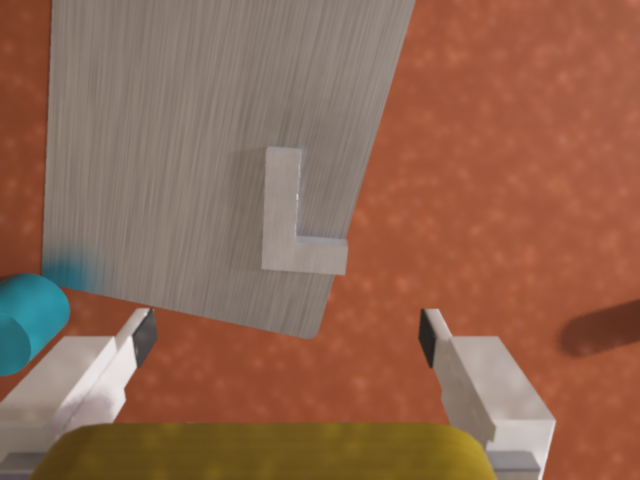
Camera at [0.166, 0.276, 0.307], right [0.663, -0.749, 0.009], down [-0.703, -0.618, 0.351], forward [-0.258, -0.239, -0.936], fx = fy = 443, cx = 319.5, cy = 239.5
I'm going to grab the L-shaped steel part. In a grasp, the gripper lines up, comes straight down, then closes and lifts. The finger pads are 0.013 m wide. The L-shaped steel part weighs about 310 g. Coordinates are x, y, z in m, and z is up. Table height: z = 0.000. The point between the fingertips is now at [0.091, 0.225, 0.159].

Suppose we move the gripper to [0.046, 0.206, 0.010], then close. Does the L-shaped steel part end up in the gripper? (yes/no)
no

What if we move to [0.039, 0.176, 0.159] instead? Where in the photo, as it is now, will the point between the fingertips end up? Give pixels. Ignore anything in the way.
[297, 465]

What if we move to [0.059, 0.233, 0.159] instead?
[219, 364]

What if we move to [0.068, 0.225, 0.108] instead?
[264, 299]

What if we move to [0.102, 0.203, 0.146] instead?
[347, 319]
